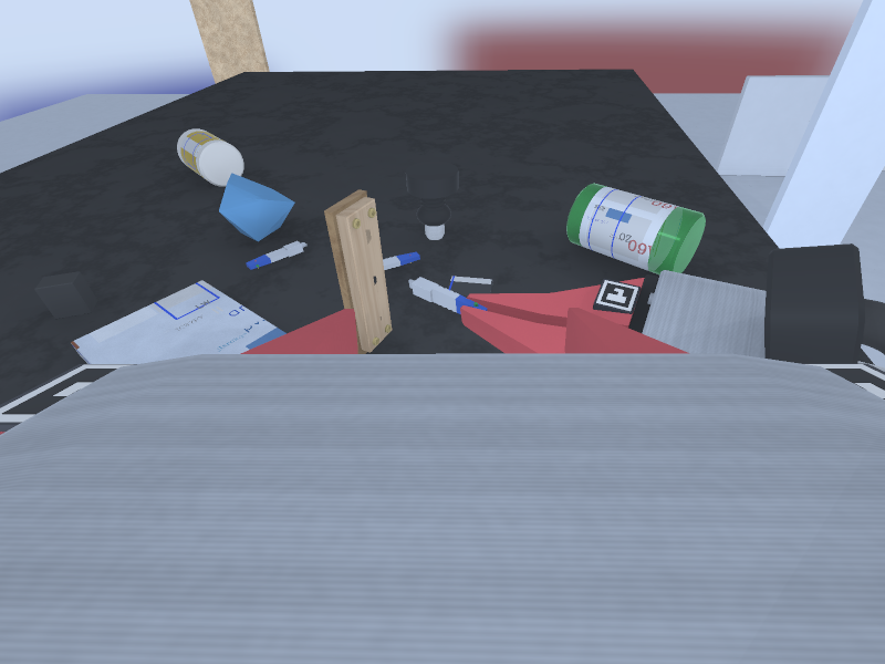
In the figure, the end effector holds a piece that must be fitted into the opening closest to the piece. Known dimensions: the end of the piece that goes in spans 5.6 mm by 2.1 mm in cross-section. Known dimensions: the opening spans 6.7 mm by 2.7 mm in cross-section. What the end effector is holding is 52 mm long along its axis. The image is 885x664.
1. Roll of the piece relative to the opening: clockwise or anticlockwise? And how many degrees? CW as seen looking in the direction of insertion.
Unclear from this view: probably between 21 degrees clockwise and 28 degrees anticlockwise. I'd look again from closer, or from another side.
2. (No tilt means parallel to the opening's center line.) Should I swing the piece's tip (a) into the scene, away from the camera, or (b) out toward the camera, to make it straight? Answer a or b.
b
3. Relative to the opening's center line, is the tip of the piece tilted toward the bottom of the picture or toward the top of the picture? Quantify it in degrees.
7 degrees up
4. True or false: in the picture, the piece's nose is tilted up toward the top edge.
True
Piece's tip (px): [410, 282]
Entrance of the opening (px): [375, 279]
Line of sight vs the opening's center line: 58 degrees
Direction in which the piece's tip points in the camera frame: [-0.77, -0.38, 0.51]
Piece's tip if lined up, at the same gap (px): [407, 288]
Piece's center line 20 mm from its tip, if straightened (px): [441, 291]
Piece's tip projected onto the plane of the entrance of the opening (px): [378, 274]
